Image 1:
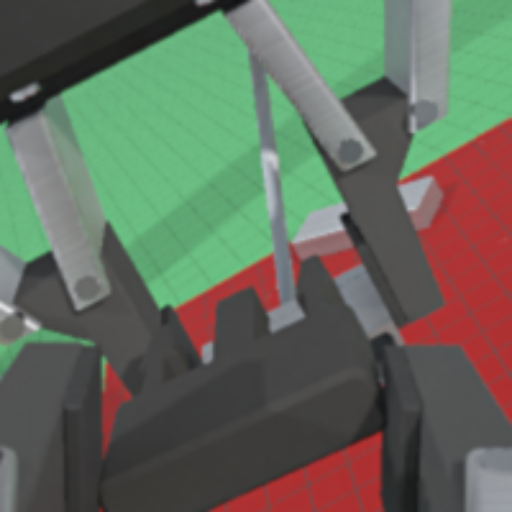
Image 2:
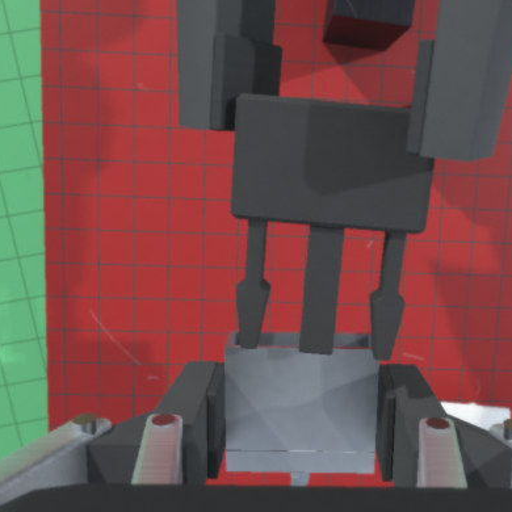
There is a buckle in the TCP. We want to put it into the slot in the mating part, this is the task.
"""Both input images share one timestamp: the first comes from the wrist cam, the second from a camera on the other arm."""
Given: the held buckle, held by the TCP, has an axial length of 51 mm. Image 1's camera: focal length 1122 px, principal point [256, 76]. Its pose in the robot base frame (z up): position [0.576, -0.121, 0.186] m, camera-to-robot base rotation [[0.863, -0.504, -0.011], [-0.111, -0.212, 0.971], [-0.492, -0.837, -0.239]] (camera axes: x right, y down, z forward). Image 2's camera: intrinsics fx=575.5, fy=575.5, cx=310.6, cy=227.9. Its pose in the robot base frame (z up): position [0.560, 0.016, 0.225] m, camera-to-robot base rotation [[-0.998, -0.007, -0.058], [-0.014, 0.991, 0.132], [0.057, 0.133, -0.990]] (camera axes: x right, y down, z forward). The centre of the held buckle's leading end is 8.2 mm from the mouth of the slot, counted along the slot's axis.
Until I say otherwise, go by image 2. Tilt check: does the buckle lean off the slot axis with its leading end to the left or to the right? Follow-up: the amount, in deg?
4 degrees left
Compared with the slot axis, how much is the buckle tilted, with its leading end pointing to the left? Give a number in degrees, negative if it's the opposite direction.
4
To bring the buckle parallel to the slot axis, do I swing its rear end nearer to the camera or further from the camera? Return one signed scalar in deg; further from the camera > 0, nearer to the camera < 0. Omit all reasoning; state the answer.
-1
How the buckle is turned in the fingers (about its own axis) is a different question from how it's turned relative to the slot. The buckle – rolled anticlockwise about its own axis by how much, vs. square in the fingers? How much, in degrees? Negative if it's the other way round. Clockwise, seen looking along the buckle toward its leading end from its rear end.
27
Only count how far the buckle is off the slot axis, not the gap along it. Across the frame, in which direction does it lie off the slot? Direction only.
right
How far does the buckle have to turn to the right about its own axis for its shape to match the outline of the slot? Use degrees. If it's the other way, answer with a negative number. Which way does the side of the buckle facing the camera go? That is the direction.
1
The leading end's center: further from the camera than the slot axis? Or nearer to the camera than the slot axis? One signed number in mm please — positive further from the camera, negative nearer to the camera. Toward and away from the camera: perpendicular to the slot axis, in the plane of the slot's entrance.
-22.6
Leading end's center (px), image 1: [243, 308]
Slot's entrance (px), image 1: [311, 392]
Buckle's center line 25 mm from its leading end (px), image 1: [242, 371]
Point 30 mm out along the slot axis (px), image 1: [333, 472]
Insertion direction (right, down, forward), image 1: [-0.06, -0.13, 0.99]
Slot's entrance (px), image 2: [302, 339]
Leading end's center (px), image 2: [315, 348]
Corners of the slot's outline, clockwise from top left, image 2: [233, 332], [371, 334], [374, 347], [229, 345]
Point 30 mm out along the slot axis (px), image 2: [304, 224]
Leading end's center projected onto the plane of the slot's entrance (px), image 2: [314, 383]
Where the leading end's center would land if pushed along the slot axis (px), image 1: [240, 293]
